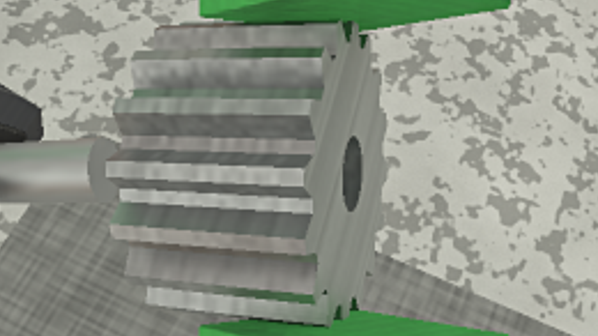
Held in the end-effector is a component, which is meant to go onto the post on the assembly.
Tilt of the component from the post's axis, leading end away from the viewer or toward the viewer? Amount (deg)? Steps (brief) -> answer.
If it were straight, the component would be seen about 64° from end-on
It's seen about 64° from end-on
Its back end leans 64 - 64 = 0°
Final answer: 0°

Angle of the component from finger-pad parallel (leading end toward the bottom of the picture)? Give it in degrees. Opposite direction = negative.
-2

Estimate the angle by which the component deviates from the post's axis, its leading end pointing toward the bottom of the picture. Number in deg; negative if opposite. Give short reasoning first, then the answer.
Leading end at (179, 166)
10 mm back along its center line: (266, 170)
If it were straight, that would be at (266, 163)
The difference has a component of 7.2 px toward the bottom of the picture
At about 9.7 px/mm, that's 7.2 / 9.7 = 0.7 mm
Its back end leans asin(0.7 / 10) = 4° that way, so its leading end points toward the top of the picture
Final answer: -4

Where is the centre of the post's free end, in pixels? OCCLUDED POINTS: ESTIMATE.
(104, 169)

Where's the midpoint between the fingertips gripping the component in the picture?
(275, 171)

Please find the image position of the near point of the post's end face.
(87, 170)

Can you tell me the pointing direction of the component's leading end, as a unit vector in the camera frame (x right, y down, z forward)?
[-0.85, -0.04, 0.53]

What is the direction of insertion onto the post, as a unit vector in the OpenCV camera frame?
[-0.85, 0.04, 0.53]

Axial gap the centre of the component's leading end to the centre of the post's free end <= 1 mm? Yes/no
no

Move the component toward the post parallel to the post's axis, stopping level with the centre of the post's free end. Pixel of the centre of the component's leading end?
(104, 169)
